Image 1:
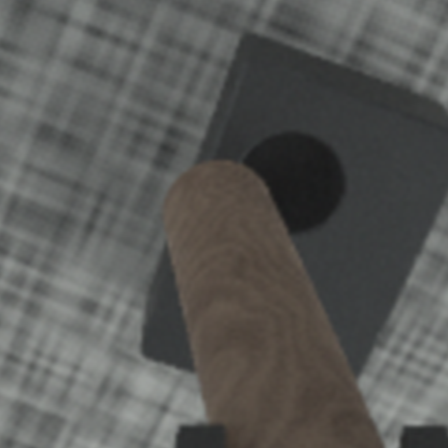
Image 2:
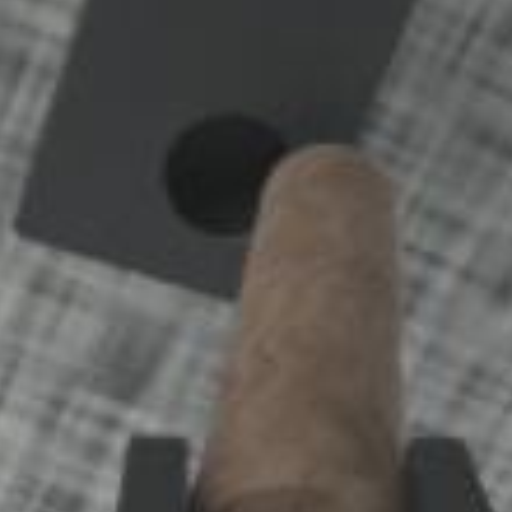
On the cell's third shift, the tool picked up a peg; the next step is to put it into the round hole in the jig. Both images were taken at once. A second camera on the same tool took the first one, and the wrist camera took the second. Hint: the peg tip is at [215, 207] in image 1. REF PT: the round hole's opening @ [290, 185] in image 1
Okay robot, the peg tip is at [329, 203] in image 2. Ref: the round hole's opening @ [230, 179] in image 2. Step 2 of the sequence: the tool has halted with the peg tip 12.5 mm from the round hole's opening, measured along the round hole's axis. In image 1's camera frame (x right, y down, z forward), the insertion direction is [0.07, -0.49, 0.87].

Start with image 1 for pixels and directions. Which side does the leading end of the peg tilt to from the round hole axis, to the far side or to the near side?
near side

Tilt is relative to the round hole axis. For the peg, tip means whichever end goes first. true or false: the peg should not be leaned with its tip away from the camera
false

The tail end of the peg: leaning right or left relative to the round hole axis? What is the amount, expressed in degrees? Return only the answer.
right, 8°

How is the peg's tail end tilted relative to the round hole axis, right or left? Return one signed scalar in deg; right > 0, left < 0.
+8

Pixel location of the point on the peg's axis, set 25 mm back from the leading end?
[233, 258]

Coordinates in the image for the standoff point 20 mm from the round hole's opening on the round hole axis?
[296, 218]

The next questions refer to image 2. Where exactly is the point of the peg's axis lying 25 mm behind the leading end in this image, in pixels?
[324, 259]

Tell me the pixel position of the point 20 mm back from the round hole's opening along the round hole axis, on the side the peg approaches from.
[234, 223]

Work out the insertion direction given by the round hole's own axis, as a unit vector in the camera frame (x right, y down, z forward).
[0.07, -0.49, 0.87]

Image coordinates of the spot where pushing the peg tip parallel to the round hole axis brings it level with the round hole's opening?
[322, 176]

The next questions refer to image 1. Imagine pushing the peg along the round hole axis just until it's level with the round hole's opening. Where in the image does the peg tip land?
[215, 187]

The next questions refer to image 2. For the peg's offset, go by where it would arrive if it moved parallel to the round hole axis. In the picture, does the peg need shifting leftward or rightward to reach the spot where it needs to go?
It needs shifting leftward.

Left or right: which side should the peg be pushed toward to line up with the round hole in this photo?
left
